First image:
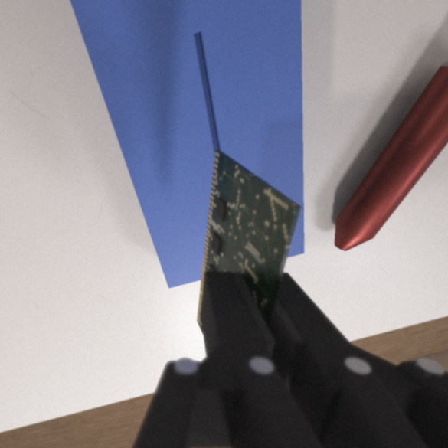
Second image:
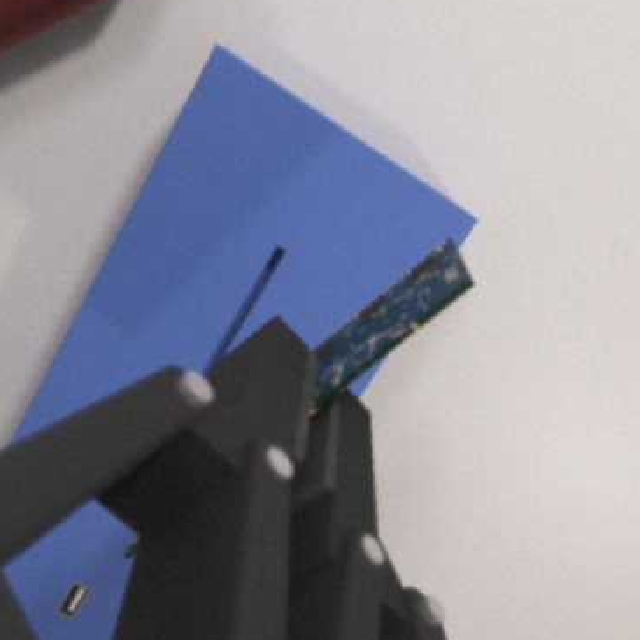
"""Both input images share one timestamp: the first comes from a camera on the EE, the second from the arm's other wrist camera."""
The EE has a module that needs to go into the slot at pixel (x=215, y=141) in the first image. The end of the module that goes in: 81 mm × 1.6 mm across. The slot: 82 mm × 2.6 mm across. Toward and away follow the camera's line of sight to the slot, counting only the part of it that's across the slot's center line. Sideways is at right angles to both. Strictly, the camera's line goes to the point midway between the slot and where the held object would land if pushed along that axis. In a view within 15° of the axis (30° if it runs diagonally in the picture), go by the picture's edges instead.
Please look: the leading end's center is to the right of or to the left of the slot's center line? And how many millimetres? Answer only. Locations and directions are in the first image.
left, 23 mm

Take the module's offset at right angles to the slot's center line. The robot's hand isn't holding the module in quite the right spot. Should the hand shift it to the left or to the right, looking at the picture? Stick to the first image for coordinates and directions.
It should shift it to the right.

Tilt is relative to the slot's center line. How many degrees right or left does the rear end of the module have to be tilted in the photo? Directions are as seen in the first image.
8° left.

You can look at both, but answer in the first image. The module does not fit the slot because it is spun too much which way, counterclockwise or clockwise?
clockwise

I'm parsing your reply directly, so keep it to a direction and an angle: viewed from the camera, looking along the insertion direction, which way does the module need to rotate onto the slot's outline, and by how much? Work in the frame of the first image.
counterclockwise 17°

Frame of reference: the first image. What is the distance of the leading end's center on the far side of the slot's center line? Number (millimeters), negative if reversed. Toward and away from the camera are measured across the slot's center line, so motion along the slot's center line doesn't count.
27
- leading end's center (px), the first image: (206, 248)
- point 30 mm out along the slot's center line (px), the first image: (232, 163)
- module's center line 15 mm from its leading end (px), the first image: (218, 266)
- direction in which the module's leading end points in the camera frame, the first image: [-0.19, -0.55, 0.82]
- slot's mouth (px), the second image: (208, 371)
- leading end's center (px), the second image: (318, 348)
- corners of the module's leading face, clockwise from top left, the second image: (201, 439), (443, 241), (448, 246), (206, 444)
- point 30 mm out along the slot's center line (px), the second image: (196, 412)
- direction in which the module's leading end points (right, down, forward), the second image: [0.04, -0.34, 0.94]
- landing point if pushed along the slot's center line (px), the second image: (315, 310)
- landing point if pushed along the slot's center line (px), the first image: (193, 212)
